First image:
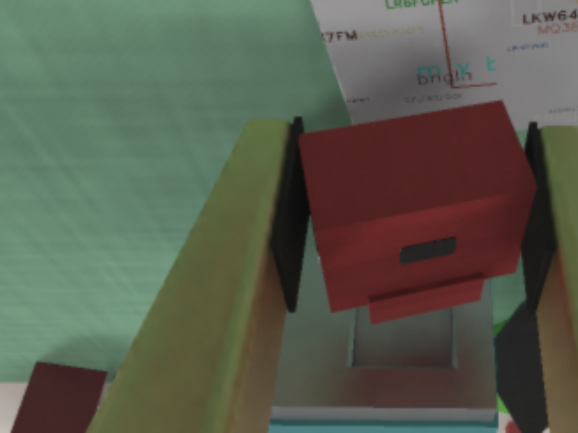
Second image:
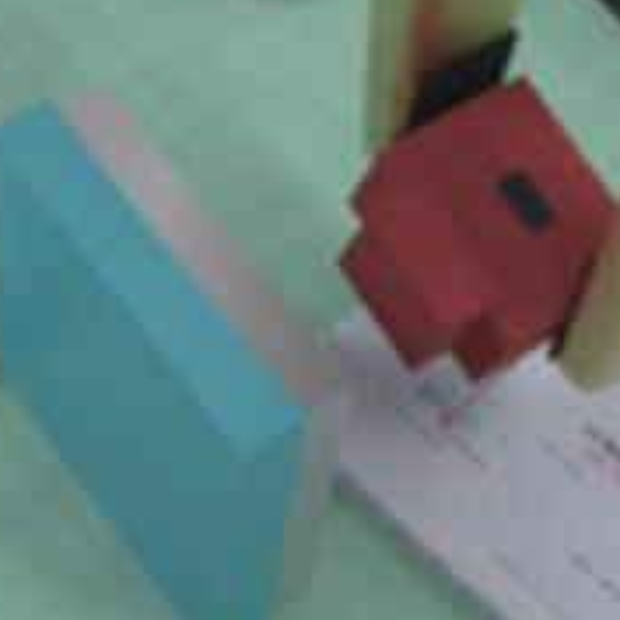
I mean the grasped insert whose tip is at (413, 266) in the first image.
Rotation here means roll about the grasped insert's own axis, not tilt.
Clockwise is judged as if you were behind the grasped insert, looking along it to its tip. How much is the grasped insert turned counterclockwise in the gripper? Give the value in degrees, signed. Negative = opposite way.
14.3
